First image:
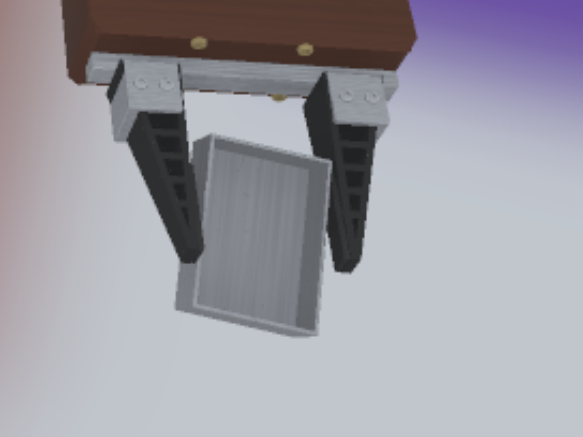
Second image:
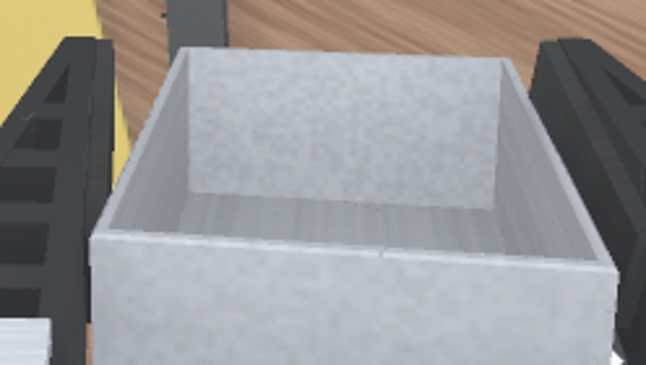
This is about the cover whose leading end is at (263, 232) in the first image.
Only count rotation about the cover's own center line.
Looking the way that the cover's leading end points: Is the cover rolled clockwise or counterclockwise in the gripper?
counterclockwise
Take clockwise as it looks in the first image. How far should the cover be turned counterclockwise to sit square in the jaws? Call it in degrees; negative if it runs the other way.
+9
